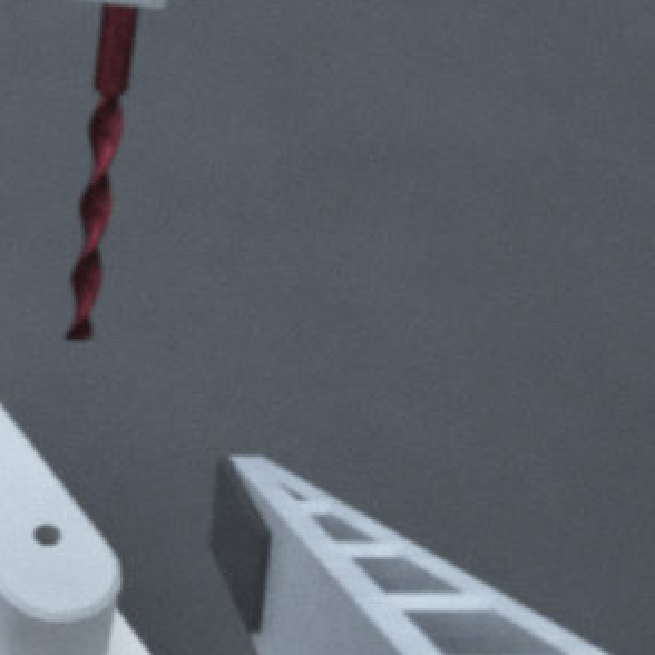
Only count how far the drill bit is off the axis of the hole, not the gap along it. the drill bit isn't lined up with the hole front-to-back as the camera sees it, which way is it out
forward, toward the camera
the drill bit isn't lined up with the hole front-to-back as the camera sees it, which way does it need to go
back, away from the camera
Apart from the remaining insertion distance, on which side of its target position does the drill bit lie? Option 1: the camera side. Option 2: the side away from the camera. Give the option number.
1
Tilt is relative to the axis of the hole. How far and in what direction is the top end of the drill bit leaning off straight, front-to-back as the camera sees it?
6.7° away from the camera
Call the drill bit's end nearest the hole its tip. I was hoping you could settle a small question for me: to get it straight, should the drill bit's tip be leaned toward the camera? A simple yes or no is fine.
No
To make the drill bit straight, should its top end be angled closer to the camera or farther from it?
It should be angled closer to the camera.
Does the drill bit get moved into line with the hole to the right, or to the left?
left
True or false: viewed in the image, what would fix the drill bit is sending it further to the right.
False
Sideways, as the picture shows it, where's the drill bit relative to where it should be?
Too far right
